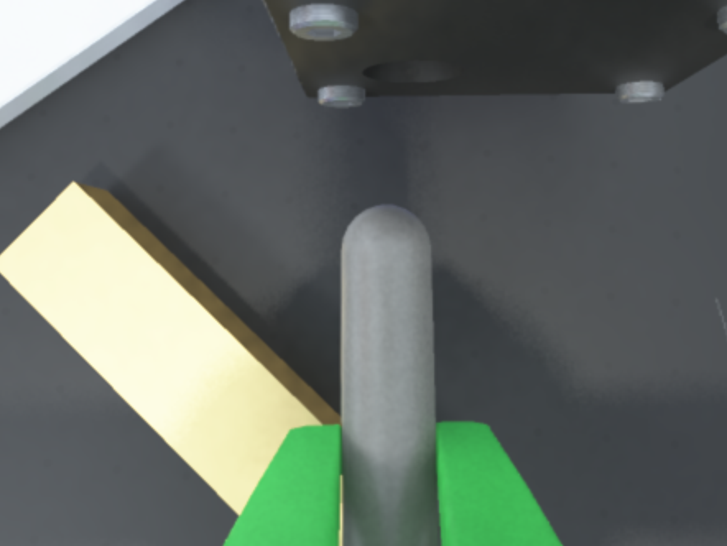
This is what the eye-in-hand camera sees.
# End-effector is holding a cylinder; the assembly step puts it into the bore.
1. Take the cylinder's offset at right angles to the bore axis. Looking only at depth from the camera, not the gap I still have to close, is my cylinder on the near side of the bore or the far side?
It's on the far side.
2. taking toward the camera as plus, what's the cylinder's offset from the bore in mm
-7.9 mm
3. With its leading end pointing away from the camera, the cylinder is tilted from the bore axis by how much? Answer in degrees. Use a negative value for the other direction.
0
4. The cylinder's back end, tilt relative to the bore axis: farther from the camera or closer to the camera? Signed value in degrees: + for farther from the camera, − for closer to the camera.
0
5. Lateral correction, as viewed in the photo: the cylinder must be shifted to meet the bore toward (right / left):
Right
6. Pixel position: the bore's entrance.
[413, 72]
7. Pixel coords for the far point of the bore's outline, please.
[412, 82]
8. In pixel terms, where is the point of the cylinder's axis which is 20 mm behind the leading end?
[387, 365]
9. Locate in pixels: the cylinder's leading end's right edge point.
[394, 205]
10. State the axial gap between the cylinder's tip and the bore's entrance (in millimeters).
16.2
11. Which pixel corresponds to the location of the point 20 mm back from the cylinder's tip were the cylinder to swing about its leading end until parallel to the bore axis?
[387, 365]
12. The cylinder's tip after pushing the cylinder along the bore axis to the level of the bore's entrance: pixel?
[384, 85]
